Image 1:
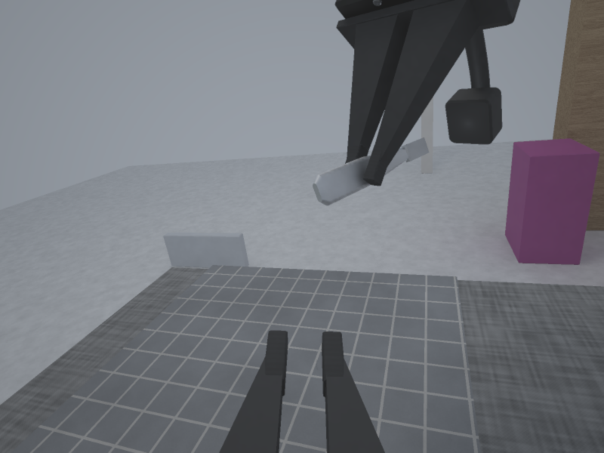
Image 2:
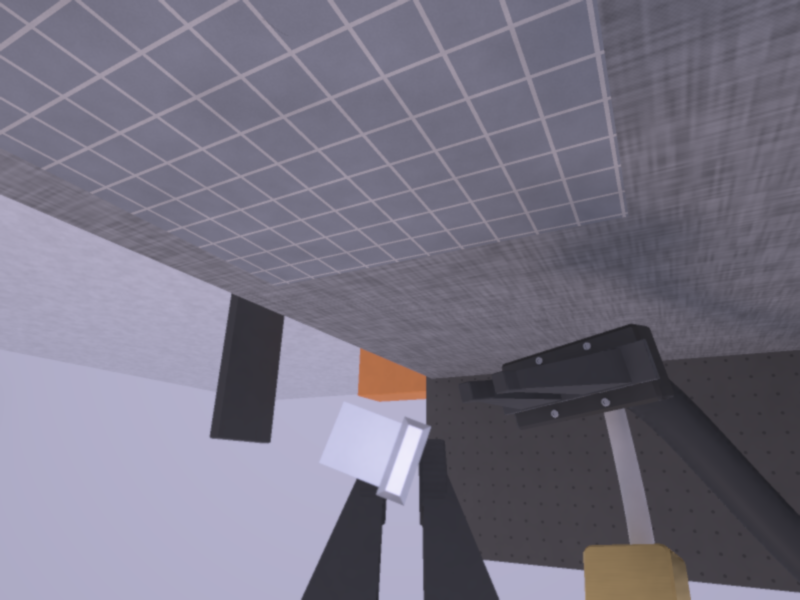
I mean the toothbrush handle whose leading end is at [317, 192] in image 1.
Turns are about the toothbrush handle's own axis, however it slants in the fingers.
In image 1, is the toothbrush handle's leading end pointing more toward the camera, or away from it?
Toward

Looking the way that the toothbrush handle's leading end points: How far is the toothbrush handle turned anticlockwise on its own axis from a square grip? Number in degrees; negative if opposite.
-19.2

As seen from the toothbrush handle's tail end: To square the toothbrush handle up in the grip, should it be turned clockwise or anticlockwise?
Anticlockwise

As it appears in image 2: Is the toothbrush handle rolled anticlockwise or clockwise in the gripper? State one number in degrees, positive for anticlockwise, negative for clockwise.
-19.2

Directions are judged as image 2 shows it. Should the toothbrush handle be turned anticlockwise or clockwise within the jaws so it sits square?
Anticlockwise
